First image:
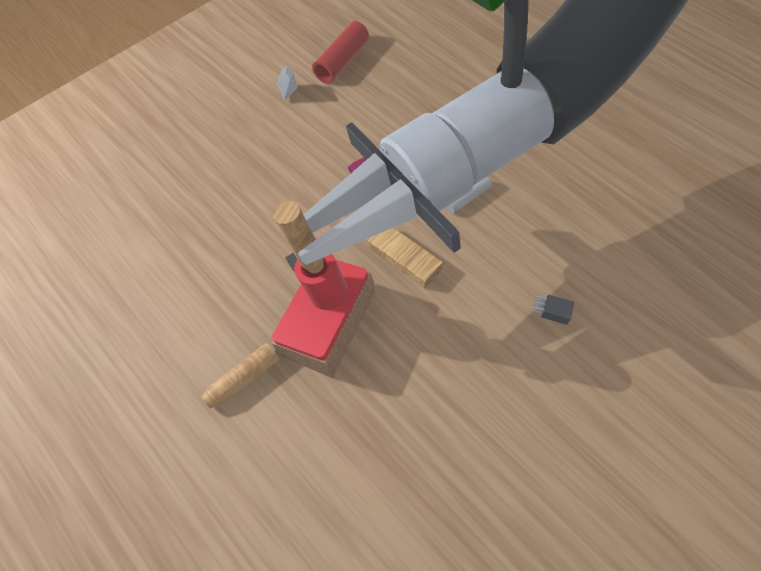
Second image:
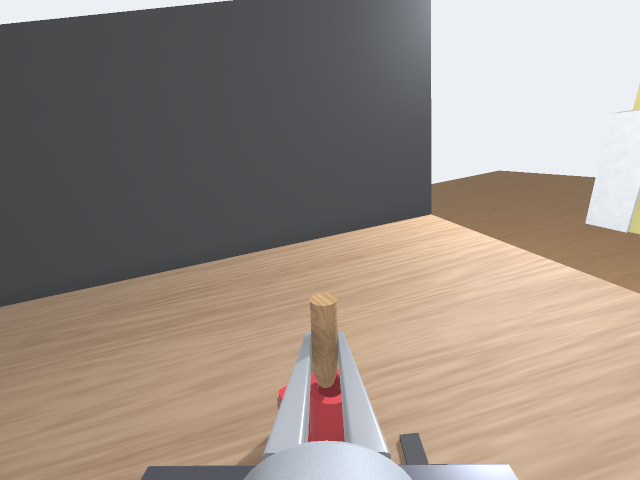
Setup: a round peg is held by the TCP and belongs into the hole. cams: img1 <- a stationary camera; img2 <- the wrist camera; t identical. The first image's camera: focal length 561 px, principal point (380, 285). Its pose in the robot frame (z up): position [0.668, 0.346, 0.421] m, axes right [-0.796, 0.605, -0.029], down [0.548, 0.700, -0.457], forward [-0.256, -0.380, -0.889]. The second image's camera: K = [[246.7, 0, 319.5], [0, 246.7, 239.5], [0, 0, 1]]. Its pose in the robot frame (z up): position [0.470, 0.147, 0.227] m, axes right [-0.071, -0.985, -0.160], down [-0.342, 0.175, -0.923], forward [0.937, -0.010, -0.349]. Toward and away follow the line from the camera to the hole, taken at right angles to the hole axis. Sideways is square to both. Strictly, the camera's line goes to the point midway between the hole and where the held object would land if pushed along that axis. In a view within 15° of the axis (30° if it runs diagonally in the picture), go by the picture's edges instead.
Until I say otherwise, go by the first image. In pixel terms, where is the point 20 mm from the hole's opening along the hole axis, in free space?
(306, 249)
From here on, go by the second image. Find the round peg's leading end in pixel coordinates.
(325, 381)
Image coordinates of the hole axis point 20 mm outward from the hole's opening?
(329, 360)
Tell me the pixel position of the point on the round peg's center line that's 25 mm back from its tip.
(324, 350)
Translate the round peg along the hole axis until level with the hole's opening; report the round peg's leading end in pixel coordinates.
(325, 384)
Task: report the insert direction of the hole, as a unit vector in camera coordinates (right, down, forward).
[0.02, 0.96, 0.27]
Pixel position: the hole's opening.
(330, 384)
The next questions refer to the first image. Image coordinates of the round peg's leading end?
(315, 266)
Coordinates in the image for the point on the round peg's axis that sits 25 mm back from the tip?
(305, 246)
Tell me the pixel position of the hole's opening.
(314, 265)
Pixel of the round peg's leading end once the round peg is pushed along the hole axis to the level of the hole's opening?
(316, 268)
